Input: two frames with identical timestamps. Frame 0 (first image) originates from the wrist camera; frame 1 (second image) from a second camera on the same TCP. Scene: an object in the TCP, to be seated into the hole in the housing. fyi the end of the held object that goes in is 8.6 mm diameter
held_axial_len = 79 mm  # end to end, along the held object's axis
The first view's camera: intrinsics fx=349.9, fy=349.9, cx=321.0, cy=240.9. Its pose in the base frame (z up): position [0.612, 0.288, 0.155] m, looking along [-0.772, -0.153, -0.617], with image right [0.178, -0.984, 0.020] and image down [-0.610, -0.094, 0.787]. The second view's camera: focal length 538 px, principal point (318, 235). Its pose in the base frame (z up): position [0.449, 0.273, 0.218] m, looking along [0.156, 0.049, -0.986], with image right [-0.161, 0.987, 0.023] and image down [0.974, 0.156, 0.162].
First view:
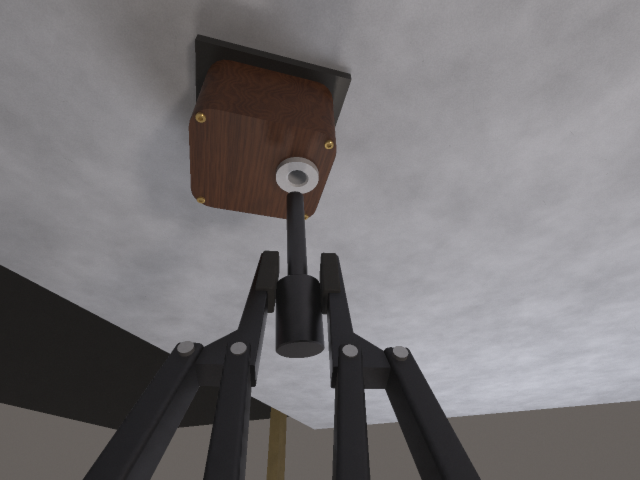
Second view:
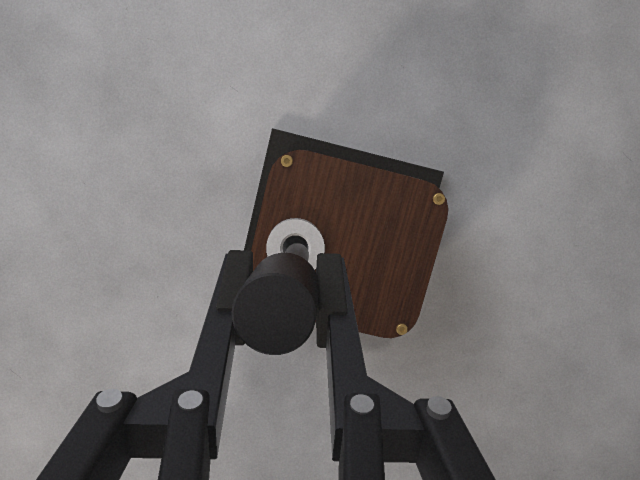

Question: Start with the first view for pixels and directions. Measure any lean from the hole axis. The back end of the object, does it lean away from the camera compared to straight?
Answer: Yes
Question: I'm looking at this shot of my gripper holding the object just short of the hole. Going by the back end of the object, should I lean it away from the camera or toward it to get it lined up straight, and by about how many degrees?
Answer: Toward the camera, 2°
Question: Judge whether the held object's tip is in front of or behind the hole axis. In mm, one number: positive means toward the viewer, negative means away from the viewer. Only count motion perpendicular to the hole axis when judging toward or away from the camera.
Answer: -0.2
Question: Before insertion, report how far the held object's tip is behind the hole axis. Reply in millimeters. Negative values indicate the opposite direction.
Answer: 0.2
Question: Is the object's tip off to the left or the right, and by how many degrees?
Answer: The left, 3°
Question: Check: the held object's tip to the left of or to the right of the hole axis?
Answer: Left
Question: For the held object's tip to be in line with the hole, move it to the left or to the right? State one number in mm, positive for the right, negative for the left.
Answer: 0.9
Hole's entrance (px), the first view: (297, 178)
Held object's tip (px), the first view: (294, 196)
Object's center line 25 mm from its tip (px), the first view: (296, 235)
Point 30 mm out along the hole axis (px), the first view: (295, 221)
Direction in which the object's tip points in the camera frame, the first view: [-0.07, -0.81, 0.59]
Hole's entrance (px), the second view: (295, 248)
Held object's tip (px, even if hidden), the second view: (297, 254)
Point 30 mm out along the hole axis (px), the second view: (293, 265)
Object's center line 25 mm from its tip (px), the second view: (292, 267)
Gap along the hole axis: 12.8 mm
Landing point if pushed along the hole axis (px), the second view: (297, 248)
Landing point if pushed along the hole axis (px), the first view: (295, 178)
